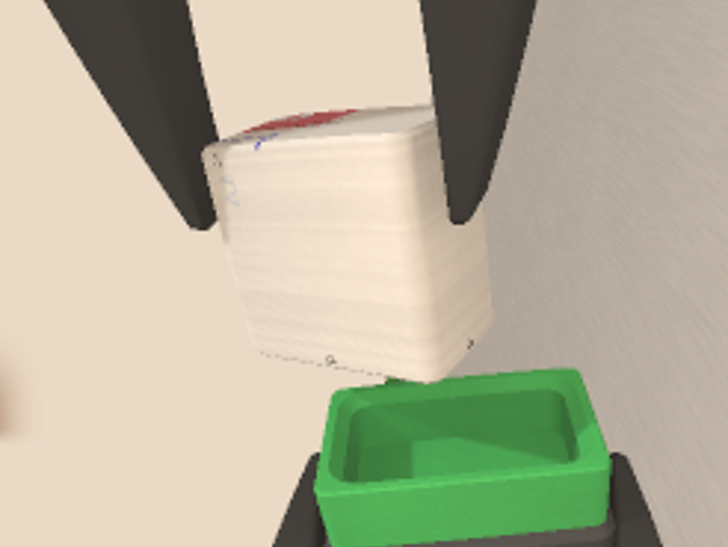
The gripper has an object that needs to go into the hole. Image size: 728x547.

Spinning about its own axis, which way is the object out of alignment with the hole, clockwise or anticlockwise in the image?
It's out clockwise.
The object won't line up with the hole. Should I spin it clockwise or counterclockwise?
Spin it 30° counterclockwise.
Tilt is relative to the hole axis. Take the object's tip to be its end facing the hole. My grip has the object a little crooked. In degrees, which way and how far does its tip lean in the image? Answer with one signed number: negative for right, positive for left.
-2°
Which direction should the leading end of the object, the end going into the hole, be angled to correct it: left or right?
left
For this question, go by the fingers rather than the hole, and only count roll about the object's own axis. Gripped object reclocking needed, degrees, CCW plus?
+12°
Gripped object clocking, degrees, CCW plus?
-12°
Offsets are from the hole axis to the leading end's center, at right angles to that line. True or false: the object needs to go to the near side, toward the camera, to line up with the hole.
True
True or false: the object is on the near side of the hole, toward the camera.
False
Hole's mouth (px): x=458, y=423
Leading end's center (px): x=370, y=338
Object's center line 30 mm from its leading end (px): x=336, y=159
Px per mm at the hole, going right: 6.1
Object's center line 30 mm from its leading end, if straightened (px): x=342, y=159
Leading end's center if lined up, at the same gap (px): x=451, y=353
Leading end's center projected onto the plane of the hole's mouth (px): x=382, y=404
